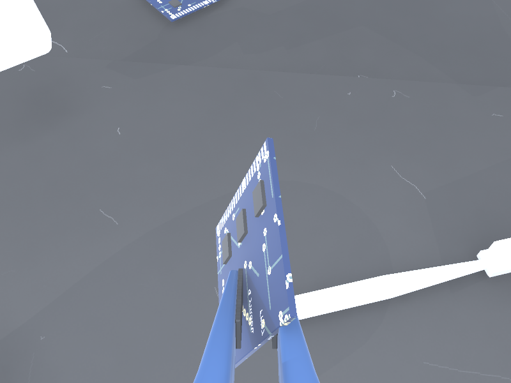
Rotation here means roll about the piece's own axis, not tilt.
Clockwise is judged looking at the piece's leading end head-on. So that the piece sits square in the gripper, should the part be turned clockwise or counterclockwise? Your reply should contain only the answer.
Clockwise
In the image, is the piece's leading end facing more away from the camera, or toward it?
Away
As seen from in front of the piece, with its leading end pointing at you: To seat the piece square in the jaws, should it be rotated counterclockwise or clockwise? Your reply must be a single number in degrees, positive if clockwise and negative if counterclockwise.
19.9
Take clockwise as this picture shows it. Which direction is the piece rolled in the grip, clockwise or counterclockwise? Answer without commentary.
Clockwise
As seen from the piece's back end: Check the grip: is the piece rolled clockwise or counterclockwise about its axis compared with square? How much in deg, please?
Clockwise, 19.9°
